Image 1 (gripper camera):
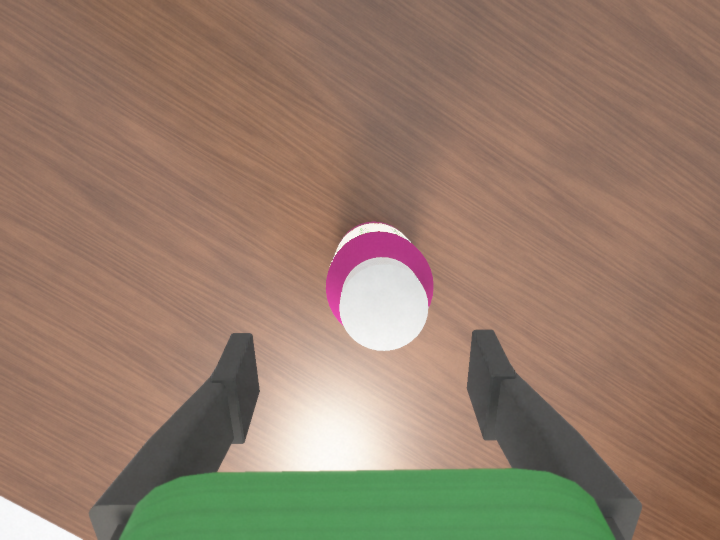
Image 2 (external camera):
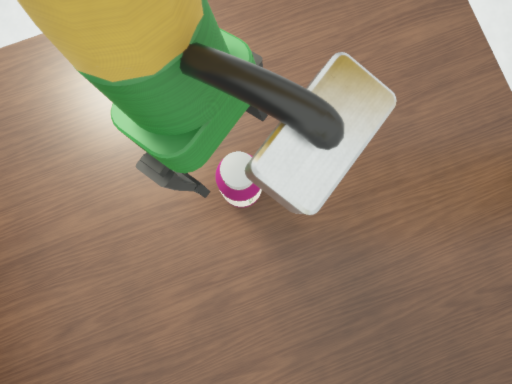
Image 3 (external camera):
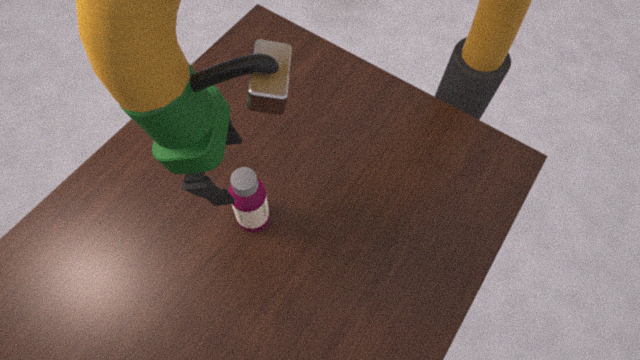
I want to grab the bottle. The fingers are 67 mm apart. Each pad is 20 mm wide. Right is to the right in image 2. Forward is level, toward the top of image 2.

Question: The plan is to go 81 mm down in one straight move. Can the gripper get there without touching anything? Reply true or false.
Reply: false
